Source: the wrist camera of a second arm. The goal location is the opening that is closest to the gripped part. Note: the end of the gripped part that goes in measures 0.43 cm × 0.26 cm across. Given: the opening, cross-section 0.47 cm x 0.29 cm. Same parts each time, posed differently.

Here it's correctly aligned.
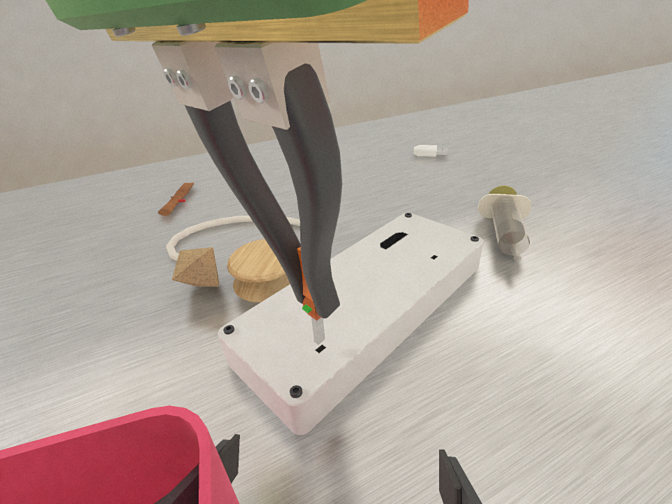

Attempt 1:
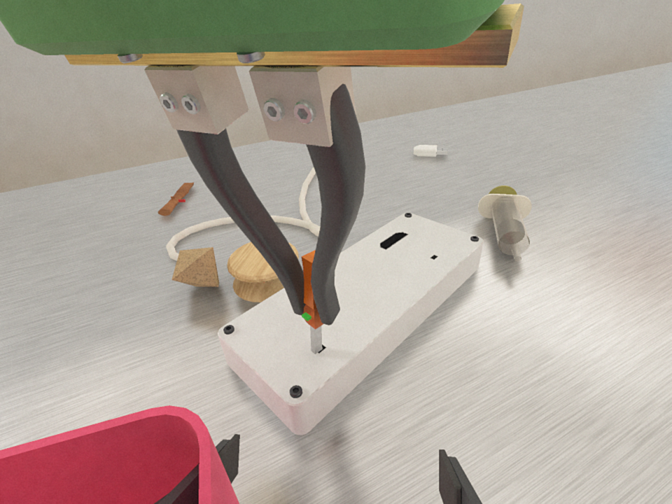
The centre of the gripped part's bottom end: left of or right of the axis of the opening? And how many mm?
Left, 2 mm
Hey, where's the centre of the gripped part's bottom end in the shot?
(316, 350)

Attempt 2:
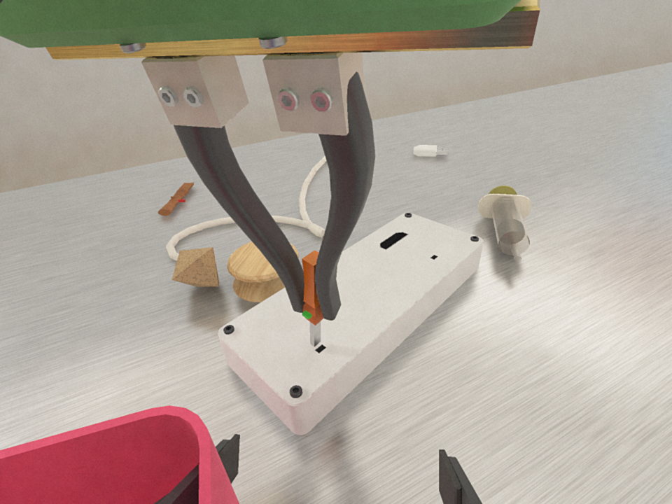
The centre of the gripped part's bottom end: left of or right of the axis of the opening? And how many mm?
Left, 2 mm
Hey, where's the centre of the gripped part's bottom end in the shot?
(315, 342)

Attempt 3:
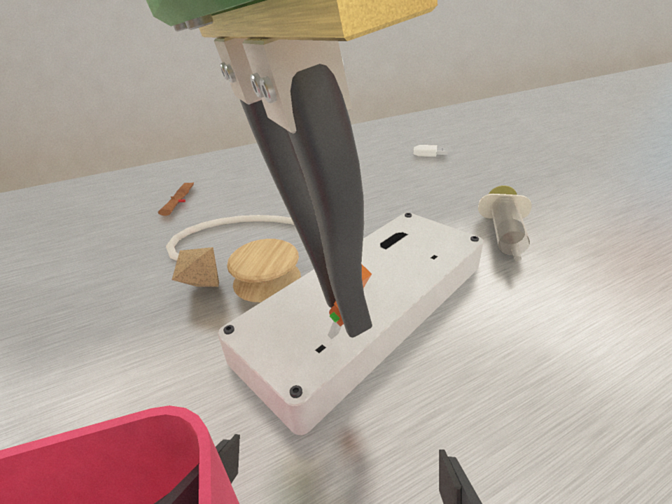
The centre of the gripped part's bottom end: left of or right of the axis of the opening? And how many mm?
Right, 6 mm
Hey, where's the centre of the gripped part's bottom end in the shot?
(332, 334)

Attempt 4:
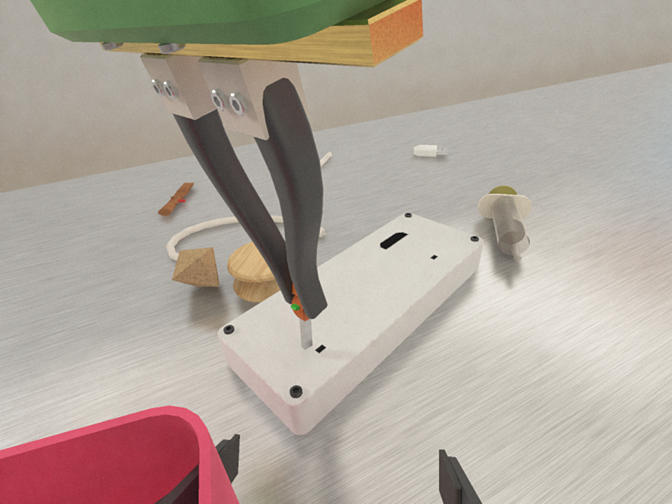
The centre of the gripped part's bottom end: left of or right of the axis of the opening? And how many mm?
Left, 6 mm
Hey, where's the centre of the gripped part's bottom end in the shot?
(307, 346)

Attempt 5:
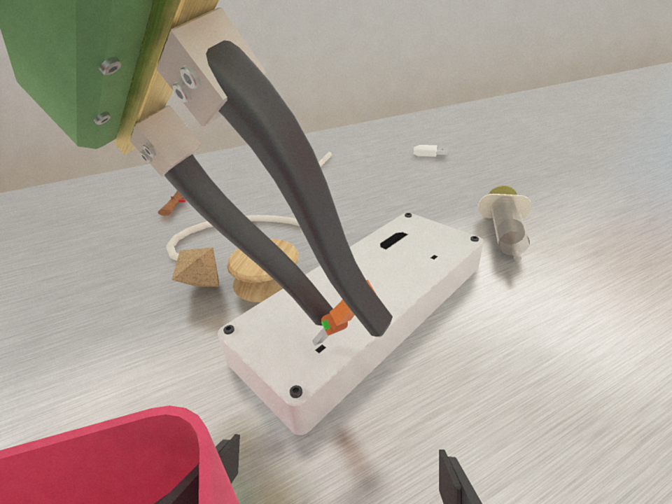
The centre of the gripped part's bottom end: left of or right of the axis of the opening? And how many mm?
Left, 1 mm
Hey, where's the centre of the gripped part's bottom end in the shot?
(317, 341)
